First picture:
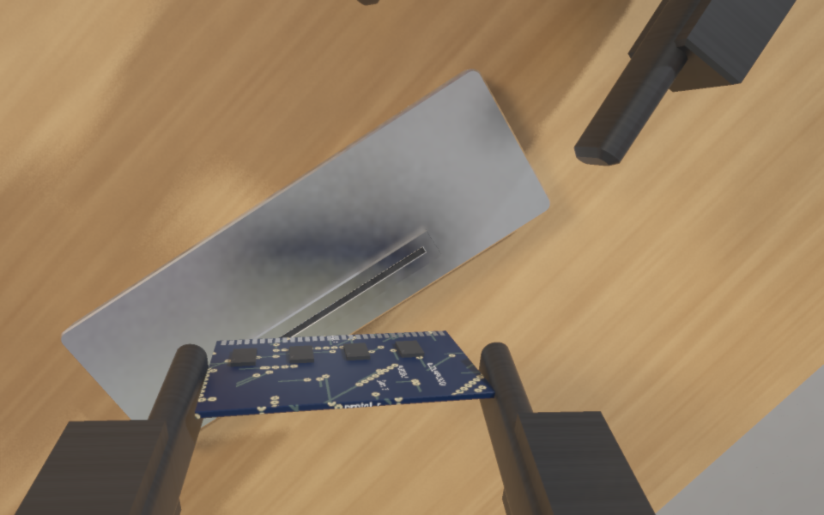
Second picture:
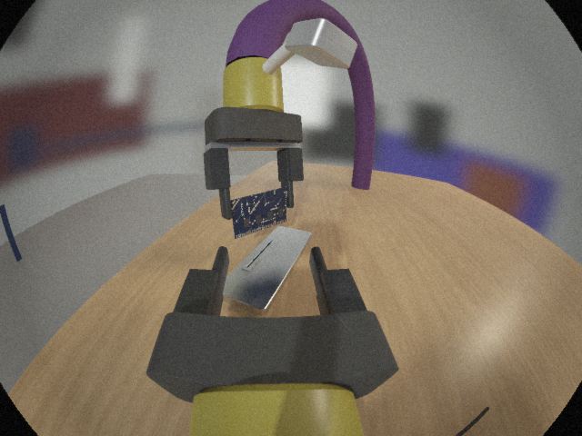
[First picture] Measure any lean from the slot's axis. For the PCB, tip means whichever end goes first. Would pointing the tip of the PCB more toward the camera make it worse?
No
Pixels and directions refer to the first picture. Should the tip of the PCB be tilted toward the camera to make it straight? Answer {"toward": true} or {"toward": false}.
{"toward": true}
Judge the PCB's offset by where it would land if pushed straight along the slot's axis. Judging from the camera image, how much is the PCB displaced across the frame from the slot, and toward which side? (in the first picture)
2 mm toward the left
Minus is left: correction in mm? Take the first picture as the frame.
2 mm
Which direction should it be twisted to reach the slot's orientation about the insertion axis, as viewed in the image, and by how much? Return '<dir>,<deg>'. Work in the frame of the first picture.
counterclockwise,34
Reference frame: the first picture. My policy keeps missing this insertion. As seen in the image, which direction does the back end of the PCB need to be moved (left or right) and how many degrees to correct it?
Left, 5 degrees
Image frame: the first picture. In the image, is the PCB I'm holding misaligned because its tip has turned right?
No
